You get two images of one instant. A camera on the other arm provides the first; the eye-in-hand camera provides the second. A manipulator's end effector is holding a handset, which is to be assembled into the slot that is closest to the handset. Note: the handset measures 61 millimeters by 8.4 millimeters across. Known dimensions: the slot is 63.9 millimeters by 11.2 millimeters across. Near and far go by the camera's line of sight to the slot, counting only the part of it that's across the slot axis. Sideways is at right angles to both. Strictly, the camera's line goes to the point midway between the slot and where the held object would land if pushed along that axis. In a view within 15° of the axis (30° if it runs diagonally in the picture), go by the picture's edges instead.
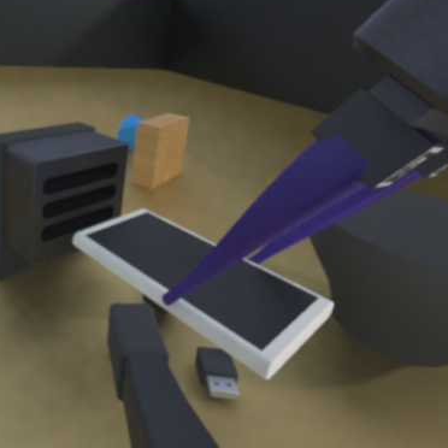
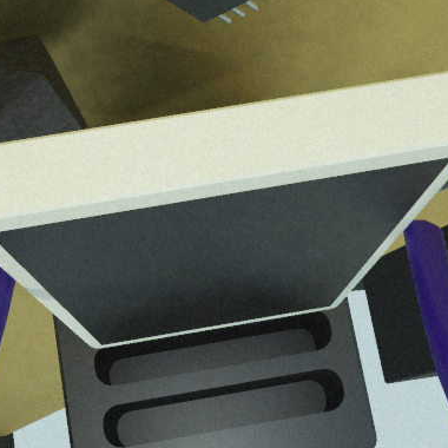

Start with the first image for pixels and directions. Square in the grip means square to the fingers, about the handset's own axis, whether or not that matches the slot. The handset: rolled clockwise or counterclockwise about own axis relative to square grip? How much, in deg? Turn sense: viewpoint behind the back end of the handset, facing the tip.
counterclockwise, 10°
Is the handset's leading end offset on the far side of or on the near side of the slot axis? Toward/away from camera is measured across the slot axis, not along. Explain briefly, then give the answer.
Tip at (111, 225), slot at (81, 200)
Gap along the axis ≈ 29.1 mm
Pushed straight in, it lands at (80, 207)
Its miss has a component of 2.2 px to the far side
Scale that way ≈ 1.02 px/mm
Offset = 2.2 / 1.02 = 2.2 mm
Answer: far side
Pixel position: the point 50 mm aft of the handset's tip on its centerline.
(180, 265)
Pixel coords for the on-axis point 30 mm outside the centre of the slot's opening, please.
(114, 218)
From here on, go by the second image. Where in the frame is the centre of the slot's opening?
(213, 347)
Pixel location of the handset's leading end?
(213, 311)
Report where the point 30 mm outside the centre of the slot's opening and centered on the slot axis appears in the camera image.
(214, 330)
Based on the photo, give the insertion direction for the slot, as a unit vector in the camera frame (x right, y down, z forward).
[-0.01, 0.22, 0.98]
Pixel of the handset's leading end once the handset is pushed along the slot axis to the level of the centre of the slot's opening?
(213, 329)
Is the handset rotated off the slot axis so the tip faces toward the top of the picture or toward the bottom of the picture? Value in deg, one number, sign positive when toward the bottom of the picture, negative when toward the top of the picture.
0
